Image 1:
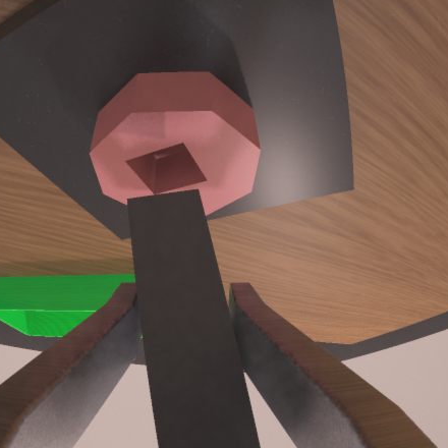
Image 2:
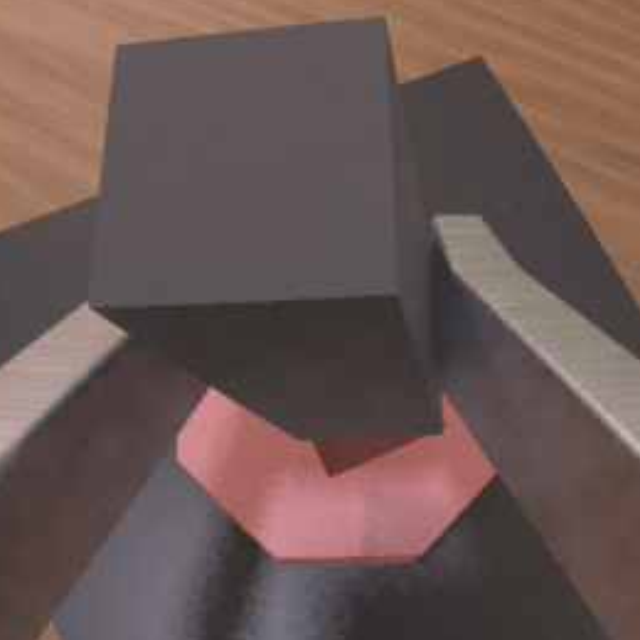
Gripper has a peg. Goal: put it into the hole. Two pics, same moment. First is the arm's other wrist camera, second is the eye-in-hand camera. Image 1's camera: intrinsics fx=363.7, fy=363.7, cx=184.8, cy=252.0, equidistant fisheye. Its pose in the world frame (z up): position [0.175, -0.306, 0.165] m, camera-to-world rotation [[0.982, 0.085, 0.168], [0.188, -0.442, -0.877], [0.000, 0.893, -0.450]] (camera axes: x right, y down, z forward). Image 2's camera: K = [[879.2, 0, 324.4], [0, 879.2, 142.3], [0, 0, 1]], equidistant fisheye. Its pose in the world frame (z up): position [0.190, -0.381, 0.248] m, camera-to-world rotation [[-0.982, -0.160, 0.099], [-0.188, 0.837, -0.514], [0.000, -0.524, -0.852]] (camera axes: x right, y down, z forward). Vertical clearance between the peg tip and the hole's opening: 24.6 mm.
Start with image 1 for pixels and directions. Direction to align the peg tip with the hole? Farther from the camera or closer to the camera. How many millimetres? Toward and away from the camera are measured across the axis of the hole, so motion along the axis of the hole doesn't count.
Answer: Farther, 0.8 mm

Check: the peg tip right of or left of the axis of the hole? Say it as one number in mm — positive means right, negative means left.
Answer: -0.4

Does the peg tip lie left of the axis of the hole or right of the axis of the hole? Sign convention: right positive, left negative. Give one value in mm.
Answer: -0.4

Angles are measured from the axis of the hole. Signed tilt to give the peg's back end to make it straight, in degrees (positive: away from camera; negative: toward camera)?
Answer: +6°

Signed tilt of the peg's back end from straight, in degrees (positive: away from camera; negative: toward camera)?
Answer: -6°

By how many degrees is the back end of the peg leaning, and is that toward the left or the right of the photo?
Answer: 9°, toward the right.

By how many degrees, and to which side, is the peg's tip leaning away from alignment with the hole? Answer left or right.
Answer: 9 degrees, left

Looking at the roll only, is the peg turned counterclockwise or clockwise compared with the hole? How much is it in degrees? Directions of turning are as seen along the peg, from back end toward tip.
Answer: Clockwise, 24 degrees

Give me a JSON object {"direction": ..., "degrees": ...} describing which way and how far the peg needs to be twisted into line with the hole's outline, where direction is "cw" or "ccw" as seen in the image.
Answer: {"direction": "ccw", "degrees": 24}
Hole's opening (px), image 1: [167, 170]
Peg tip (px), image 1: [164, 215]
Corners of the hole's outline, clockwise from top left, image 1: [124, 161], [183, 142], [207, 180], [154, 194]
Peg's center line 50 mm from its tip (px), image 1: [185, 329]
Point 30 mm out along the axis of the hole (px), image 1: [165, 227]
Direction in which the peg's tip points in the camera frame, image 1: [-0.17, -0.84, 0.52]
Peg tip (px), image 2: [368, 367]
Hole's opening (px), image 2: [361, 396]
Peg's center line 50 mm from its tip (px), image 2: [325, 297]
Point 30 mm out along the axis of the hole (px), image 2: [367, 355]
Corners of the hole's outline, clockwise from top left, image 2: [278, 365], [392, 318], [446, 426], [328, 478]
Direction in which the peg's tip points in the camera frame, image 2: [0.17, 0.44, 0.88]
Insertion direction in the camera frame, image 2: [0.00, 0.52, 0.85]
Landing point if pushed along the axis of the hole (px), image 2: [363, 400]
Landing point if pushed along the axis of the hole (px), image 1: [166, 169]
